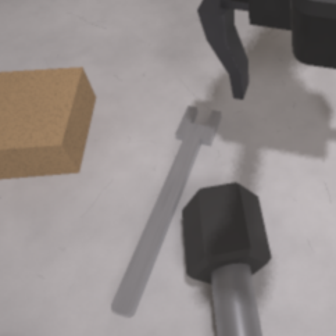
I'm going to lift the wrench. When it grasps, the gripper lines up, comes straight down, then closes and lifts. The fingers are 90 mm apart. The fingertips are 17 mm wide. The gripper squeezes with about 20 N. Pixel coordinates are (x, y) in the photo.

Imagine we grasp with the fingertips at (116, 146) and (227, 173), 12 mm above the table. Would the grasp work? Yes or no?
No
